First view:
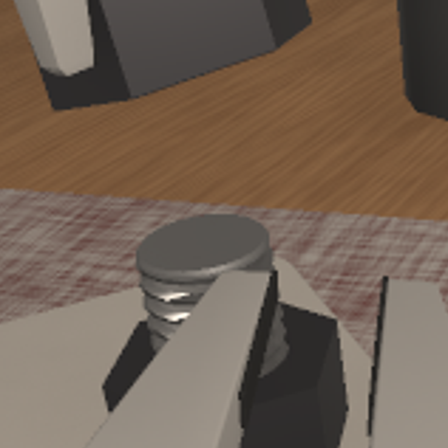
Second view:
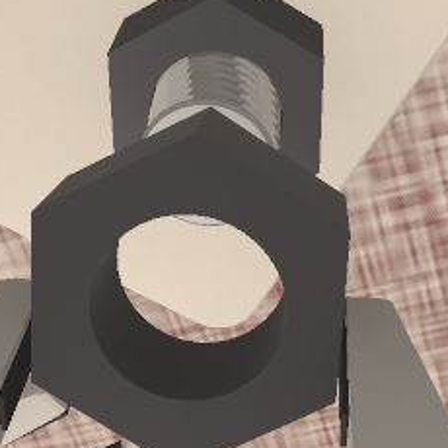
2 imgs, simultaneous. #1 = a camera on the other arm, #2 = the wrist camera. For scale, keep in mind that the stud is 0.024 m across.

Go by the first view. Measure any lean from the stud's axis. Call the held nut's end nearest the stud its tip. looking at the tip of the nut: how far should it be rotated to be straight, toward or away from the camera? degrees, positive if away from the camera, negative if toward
+10°

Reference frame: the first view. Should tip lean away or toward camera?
away

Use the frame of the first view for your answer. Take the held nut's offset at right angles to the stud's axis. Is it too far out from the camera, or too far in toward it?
Too far out from the camera, 0.9 mm.

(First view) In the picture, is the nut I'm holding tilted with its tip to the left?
No

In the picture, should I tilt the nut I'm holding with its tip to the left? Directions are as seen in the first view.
Yes

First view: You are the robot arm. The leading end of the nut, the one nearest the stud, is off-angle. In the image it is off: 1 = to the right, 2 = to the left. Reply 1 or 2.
1

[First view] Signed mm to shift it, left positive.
1.8 mm
